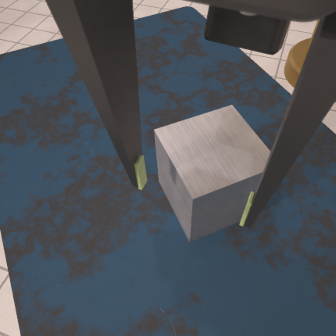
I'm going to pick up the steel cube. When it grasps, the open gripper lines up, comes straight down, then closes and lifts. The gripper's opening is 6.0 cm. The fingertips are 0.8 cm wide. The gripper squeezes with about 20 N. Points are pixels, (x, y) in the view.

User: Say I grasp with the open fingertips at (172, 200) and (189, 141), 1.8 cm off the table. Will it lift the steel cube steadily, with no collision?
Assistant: No
